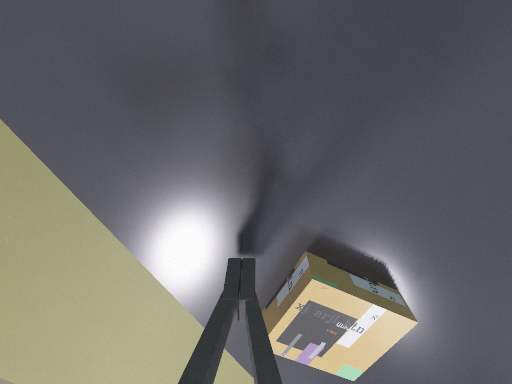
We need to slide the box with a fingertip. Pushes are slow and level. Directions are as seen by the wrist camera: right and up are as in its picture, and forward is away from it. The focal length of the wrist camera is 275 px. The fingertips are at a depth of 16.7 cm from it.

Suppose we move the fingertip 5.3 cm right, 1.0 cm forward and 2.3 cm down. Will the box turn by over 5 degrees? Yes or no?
Yes

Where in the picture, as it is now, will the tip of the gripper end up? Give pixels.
(325, 299)

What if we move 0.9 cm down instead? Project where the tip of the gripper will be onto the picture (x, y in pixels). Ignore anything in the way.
(242, 283)

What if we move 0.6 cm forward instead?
(242, 265)

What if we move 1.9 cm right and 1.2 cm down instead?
(273, 288)
